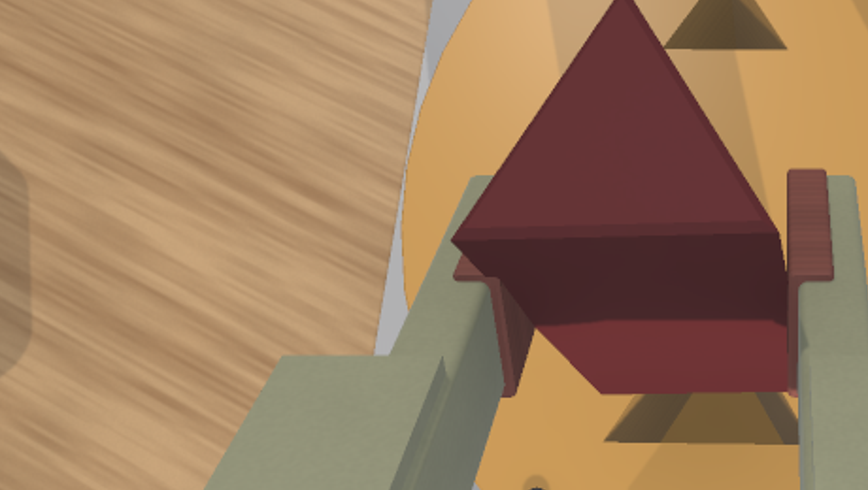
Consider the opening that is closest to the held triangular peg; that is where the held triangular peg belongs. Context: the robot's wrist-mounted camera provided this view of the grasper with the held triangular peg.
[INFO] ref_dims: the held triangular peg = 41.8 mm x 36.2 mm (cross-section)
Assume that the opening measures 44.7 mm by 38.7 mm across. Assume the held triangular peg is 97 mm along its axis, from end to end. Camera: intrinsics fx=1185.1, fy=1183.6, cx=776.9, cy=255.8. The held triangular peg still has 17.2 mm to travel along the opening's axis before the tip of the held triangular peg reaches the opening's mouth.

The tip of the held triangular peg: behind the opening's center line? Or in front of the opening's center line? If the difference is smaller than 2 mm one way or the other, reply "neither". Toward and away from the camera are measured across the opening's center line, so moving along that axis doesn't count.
Behind
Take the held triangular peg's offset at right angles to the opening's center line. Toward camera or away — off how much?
4.8 mm away from the camera.
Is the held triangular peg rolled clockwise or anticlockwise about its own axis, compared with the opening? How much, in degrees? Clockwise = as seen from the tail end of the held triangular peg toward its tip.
1° anticlockwise
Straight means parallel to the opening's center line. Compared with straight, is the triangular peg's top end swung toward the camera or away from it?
The top end is swung toward the camera.
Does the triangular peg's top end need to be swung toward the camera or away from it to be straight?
The top end needs to be swung away from the camera.
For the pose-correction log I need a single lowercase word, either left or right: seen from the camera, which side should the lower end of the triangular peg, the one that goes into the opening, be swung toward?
left
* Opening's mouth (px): [710, 385]
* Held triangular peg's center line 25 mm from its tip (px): [689, 302]
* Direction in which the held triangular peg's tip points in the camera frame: [0.06, 0.32, 0.95]
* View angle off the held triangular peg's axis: 16°
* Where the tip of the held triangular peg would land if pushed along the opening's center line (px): [711, 363]
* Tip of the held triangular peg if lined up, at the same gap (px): [704, 359]
